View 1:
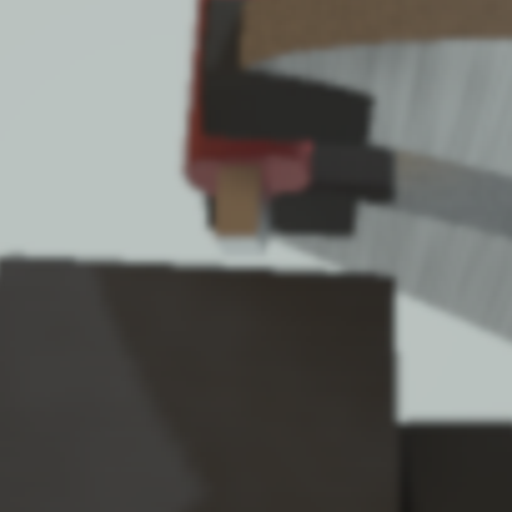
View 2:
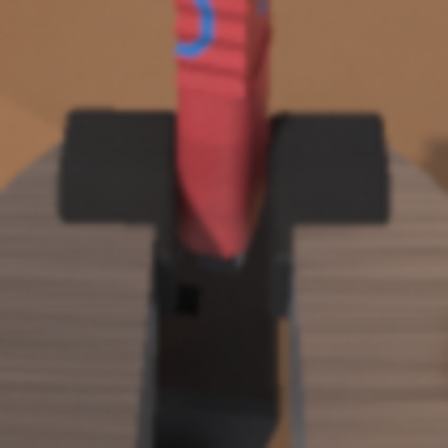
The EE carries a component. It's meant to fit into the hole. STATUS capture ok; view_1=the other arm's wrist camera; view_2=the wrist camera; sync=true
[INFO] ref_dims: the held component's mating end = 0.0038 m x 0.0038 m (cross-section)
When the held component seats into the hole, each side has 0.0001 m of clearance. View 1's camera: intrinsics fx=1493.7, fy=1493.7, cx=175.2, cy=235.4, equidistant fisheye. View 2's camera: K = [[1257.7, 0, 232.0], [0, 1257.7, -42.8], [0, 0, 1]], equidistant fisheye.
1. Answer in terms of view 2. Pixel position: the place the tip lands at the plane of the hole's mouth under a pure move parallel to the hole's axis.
(208, 301)

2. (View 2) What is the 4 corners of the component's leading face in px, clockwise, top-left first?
(209, 239), (246, 246), (237, 275), (199, 267)

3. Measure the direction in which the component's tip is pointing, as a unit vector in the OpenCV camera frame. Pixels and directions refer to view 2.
[-0.01, 0.80, 0.60]

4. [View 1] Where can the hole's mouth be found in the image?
(237, 299)

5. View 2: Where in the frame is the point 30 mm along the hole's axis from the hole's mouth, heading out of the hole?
(246, 84)

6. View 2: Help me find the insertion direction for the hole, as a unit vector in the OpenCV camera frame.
[-0.22, 0.78, 0.58]

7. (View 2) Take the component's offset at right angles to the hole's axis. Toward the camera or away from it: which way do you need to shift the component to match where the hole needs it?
Toward

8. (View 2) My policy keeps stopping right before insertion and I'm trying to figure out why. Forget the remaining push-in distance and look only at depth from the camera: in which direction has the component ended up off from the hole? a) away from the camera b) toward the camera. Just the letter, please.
a

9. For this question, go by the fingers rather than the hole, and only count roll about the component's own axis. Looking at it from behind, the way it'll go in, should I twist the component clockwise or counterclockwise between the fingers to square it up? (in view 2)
counterclockwise

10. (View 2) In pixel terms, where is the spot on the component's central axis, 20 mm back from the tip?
(224, 109)

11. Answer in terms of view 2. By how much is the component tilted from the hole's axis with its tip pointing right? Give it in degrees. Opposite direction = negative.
11

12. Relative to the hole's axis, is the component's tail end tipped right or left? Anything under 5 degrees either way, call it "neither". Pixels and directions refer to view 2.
Left

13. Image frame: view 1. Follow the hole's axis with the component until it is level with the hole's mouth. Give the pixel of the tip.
(235, 318)

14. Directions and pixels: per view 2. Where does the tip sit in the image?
(223, 257)

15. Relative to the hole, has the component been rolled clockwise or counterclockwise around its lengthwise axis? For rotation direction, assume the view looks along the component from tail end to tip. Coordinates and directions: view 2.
Clockwise

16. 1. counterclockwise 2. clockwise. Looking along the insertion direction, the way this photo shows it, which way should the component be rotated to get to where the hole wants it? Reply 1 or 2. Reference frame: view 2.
1

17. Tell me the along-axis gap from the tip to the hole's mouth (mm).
7.3

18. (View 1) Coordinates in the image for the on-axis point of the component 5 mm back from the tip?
(243, 194)

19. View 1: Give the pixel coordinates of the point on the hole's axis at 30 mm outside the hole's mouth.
(254, 33)

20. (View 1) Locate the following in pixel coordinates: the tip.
(240, 247)

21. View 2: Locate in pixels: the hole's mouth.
(180, 298)

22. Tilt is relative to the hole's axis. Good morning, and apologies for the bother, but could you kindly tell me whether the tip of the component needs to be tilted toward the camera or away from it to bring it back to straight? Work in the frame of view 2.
Toward

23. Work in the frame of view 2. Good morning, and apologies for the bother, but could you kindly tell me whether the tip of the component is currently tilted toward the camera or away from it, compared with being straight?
Away
